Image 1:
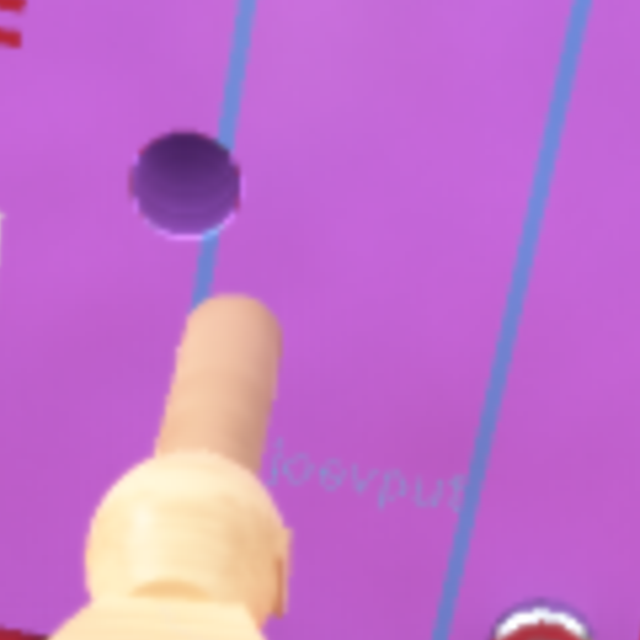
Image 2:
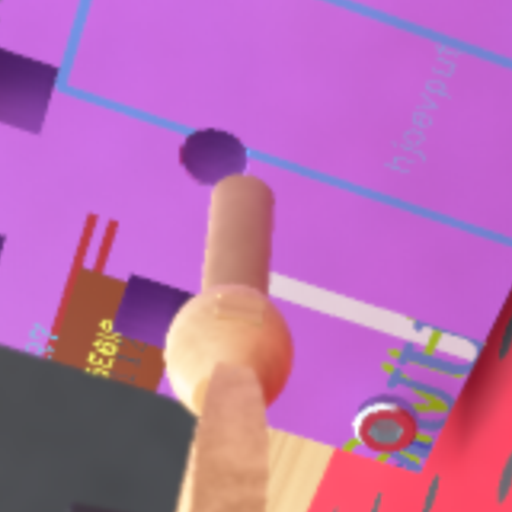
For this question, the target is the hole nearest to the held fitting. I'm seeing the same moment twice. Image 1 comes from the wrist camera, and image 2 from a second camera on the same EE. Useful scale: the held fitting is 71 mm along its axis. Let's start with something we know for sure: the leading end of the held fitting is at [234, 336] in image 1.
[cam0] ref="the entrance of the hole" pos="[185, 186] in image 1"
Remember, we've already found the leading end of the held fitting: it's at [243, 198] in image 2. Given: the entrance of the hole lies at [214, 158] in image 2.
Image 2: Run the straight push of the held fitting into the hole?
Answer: No. Tilt the held fitting's back end 5° left, pivoting on its tip. Shift the held fitting 3.3 mm left and 4.2 mm to the far side. Then push it straight in.
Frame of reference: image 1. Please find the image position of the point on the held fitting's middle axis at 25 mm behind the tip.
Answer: [175, 606]
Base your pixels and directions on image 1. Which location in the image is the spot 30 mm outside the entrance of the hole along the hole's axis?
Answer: [112, 427]
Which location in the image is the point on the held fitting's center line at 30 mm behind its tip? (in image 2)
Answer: [223, 432]
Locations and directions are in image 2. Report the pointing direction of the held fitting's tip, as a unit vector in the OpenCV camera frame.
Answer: [-0.08, -0.60, 0.80]
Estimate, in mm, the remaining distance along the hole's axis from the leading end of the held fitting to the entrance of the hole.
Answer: 11.5 mm
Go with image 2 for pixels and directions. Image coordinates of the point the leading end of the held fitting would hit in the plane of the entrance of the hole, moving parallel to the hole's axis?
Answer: [260, 130]
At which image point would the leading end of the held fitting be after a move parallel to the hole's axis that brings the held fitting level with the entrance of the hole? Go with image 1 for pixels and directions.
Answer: [255, 250]
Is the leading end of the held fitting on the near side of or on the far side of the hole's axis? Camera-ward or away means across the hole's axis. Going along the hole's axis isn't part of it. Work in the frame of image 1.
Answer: far side
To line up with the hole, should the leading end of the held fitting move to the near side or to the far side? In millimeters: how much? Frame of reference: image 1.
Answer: near side, 2.6 mm
